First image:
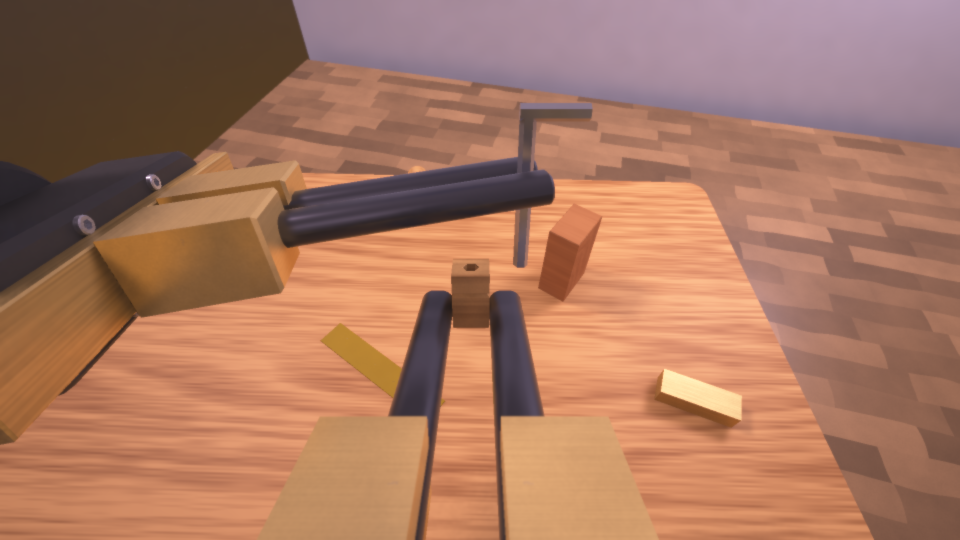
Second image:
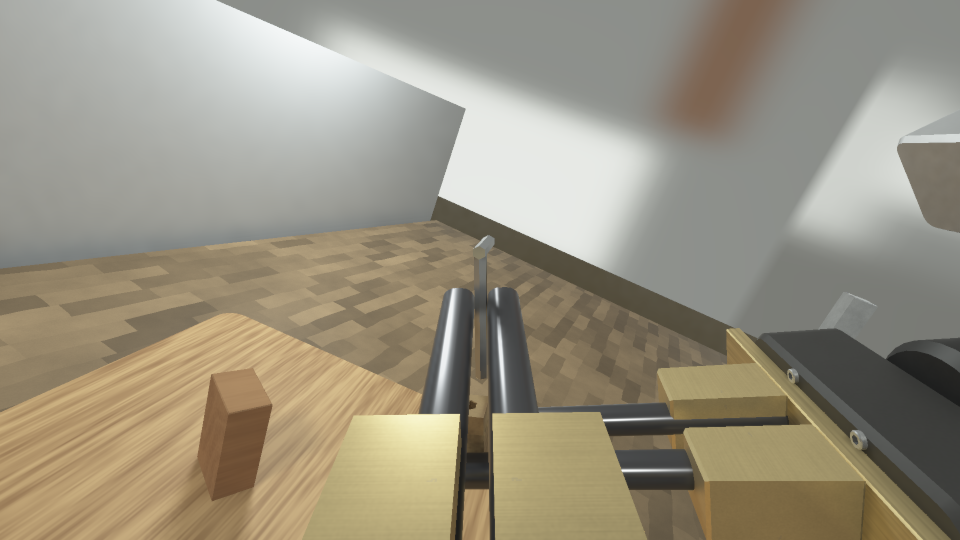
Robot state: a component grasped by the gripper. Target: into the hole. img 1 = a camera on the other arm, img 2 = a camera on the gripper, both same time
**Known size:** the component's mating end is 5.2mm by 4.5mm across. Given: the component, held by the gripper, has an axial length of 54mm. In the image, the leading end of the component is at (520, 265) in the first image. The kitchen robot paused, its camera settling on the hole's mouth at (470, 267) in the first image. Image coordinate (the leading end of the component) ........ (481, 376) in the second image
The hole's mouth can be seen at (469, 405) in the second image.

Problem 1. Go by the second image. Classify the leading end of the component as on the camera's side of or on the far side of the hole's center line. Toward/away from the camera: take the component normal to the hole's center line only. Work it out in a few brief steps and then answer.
The second image: tip at (481, 376), hole at (469, 405)
The first image: tip at (520, 265), hole at (470, 267)
Let g be the gap along the axis, d the offset away from the second image's camera, and s the offset to the right in the second image
s ≈ 4.7 mm
In the second image it looks 10.6 mm out along the axis: 0.83 g + 0.55 d - 0.01 s = 10.6
In the first image it looks 17.5 mm across the axis (right is positive): 0.99 d + 0.17 s = 17.5
Solving: g = 1.6 mm, d = 16.9 mm
Answer: Far side

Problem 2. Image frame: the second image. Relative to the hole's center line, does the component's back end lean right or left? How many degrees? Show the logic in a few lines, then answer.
Tip at (481, 376)
50 mm back along its center line: (480, 255)
If it were straight, that would be at (480, 255)
The difference has a component of 0.0 px left
At about 2.72 px/mm, that's 0.0 / 2.72 = 0.0 mm
Its back end leans asin(0.0 / 50) = 0° that way
Answer: 0°

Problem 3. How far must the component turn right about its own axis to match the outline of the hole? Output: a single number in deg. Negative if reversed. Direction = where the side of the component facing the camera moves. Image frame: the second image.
1

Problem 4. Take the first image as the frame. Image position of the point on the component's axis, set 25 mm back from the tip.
(523, 198)

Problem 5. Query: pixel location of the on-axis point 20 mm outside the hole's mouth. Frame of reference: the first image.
(470, 215)

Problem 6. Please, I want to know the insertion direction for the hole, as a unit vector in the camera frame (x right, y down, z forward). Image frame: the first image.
[0.00, 0.86, 0.51]

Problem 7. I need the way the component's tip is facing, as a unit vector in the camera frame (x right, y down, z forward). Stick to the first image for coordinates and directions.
[0.00, 0.86, 0.51]

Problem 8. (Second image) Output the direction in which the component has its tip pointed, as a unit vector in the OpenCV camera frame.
[0.01, 0.96, 0.27]

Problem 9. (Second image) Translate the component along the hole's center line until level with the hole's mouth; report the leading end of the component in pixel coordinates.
(481, 380)

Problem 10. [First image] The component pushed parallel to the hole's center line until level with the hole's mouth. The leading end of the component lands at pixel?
(519, 268)

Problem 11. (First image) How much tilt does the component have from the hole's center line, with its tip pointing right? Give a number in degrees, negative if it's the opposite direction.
0
